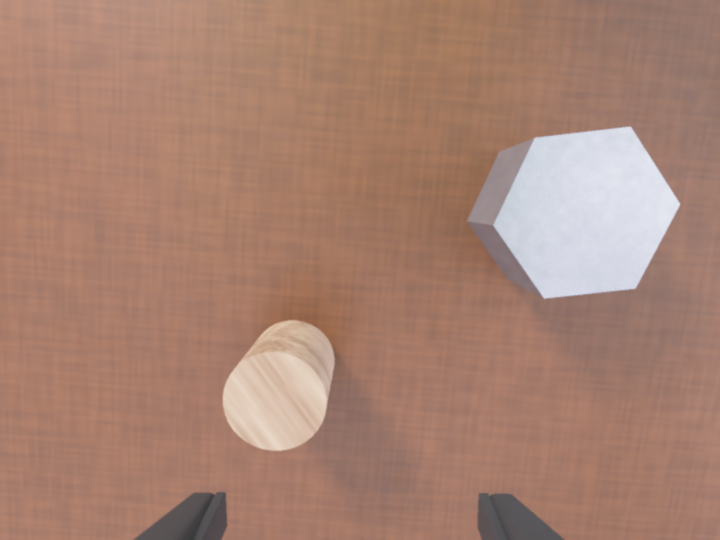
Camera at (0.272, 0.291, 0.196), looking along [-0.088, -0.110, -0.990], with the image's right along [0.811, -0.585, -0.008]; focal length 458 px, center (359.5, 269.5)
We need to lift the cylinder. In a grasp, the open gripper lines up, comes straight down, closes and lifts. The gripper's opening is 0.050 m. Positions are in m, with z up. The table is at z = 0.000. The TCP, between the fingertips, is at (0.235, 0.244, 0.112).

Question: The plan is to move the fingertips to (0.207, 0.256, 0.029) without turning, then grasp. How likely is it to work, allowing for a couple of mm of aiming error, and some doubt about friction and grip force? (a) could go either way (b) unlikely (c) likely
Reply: c

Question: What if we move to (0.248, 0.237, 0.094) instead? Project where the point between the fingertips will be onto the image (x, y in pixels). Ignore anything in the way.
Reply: (415, 450)

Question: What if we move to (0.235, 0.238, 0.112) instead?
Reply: (369, 531)

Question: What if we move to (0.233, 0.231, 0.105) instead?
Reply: (378, 534)

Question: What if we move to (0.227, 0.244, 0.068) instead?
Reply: (332, 426)

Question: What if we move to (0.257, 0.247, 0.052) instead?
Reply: (404, 343)

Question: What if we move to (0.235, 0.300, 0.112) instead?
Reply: (173, 282)
